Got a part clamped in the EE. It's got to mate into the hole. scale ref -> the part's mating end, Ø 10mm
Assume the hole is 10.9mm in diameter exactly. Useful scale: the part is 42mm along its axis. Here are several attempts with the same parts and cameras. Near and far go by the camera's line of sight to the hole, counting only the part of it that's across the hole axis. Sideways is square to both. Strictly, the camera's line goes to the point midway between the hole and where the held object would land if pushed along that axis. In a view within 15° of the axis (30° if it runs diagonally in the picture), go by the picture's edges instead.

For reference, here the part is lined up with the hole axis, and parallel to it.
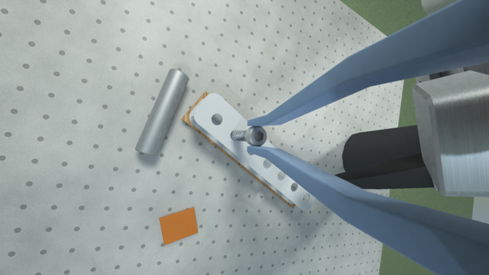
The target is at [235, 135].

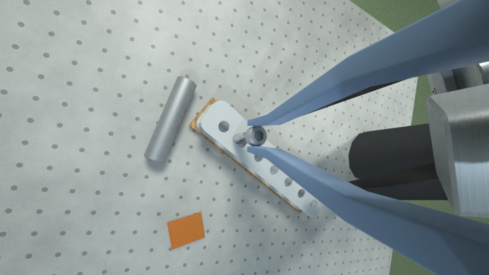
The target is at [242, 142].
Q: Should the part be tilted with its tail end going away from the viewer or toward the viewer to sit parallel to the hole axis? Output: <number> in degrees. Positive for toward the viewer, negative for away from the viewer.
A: 1
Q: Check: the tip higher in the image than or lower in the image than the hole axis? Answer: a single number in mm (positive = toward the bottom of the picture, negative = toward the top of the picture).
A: -2.5

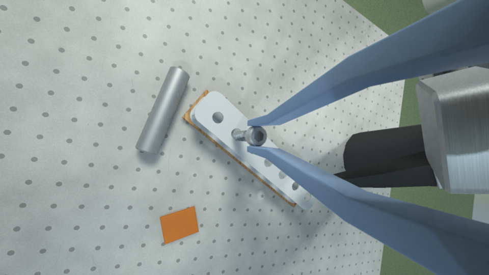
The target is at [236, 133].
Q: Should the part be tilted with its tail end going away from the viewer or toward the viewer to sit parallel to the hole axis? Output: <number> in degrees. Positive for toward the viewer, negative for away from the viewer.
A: 0
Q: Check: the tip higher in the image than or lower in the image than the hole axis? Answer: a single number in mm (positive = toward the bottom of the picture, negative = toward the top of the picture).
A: 1.6

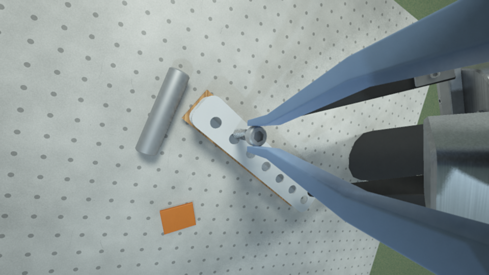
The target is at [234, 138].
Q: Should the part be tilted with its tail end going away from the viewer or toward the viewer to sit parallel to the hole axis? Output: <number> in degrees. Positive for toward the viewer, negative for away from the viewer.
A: 0
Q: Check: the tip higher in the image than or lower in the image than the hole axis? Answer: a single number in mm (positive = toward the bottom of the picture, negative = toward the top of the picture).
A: -5.9

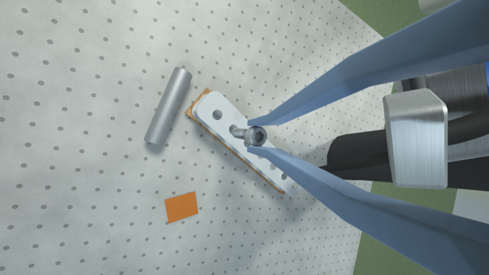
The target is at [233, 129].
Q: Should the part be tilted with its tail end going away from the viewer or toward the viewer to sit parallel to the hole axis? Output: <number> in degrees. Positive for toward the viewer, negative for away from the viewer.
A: 0
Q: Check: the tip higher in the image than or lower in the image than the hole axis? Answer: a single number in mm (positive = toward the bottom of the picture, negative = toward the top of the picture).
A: 2.7

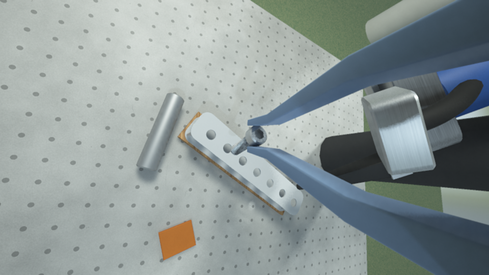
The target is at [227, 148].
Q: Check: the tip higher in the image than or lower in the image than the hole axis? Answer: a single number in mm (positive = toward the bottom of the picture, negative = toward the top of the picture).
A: 3.1

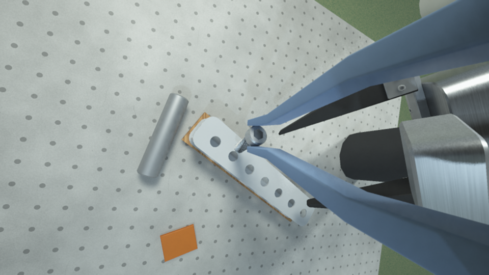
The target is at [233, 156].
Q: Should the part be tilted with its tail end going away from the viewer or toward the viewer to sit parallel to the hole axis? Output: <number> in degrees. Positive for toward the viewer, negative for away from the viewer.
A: -7
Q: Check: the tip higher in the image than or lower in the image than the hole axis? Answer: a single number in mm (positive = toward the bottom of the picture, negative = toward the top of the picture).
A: -8.8
